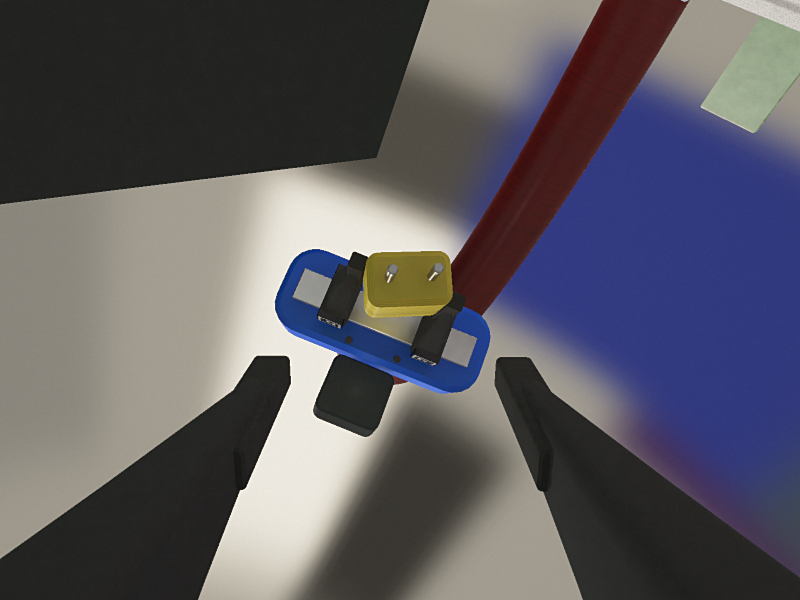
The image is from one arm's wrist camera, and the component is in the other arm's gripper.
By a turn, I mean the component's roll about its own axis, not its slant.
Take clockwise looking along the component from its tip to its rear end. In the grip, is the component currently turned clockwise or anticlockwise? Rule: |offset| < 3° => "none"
anticlockwise
